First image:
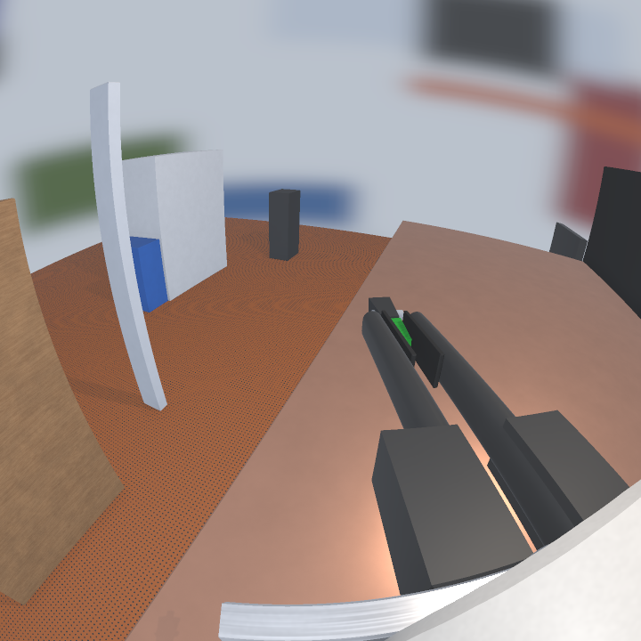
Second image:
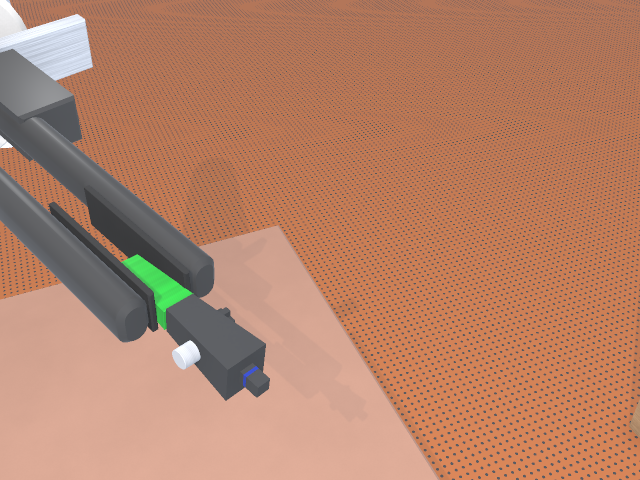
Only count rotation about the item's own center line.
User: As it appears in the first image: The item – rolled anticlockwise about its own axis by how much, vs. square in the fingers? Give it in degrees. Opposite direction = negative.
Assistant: 4
